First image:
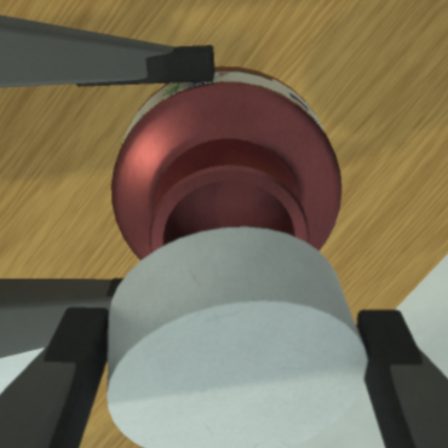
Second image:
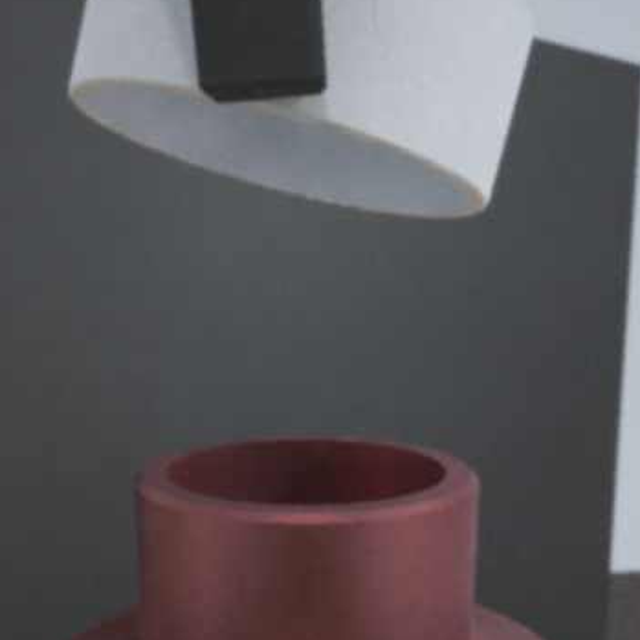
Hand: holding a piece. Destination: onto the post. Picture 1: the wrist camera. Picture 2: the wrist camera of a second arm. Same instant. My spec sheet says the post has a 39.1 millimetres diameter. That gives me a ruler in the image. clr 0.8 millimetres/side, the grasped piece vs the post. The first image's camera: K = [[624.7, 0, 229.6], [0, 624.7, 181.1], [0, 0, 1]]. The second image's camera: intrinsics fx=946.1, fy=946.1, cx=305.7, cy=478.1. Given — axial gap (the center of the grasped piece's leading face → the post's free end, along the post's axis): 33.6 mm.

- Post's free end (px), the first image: (229,241)
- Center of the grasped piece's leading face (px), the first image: (227,314)
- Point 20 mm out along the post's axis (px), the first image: (231,286)
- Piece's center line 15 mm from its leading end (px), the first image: (238,380)
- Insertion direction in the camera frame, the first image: [-0.03, -0.39, 0.92]
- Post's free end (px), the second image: (306,467)
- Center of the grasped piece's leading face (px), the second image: (280,159)
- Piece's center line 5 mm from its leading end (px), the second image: (291,111)
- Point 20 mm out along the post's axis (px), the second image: (306,290)
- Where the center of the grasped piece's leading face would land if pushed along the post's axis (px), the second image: (282,470)
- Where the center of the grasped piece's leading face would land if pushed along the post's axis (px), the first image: (224,231)
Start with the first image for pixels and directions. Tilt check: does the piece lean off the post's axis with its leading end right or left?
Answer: Left
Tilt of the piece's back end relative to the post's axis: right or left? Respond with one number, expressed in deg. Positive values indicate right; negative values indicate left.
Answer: 5.7
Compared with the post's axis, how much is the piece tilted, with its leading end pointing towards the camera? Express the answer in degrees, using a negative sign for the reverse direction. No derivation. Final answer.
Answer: 14.1
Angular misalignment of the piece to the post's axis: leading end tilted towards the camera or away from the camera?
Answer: Towards
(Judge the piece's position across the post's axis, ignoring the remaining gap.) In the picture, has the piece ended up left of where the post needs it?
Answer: Yes
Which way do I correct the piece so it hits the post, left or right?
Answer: right
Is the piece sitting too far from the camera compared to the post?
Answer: No
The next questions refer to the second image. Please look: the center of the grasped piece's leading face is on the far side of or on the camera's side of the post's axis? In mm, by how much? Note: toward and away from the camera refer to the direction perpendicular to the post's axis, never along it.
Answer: Camera's side, 1.1 mm
